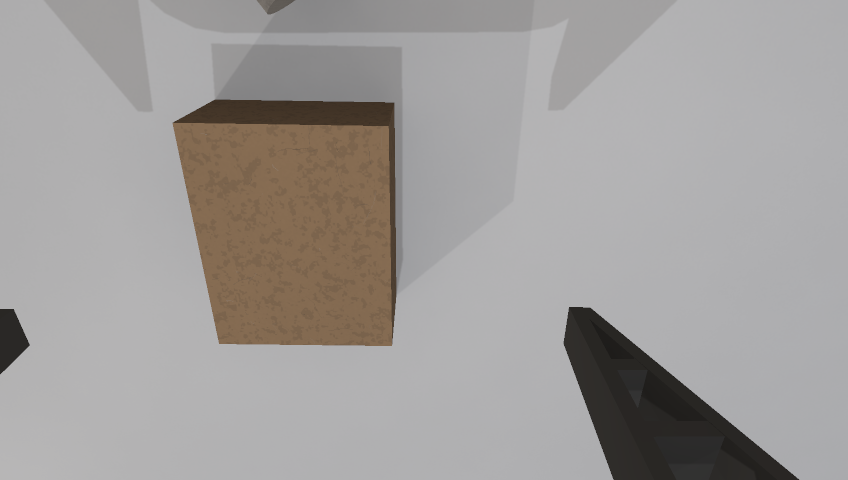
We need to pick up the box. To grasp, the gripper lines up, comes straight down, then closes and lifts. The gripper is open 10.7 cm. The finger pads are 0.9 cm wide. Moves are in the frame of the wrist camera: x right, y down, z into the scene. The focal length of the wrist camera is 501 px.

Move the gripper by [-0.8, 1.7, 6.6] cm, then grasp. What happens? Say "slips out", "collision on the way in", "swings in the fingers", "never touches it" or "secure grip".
never touches it

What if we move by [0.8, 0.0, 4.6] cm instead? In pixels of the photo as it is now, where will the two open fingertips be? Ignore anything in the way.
[177, 299] and [547, 298]

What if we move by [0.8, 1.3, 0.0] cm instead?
[60, 396] and [604, 394]

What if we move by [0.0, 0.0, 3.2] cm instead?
[121, 306] and [531, 304]

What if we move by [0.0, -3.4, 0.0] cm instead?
[22, 153] and [566, 151]

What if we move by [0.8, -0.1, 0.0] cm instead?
[60, 320] and [604, 318]

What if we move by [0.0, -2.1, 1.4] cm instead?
[73, 222] and [548, 220]

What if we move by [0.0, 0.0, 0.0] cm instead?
[20, 327] and [564, 325]
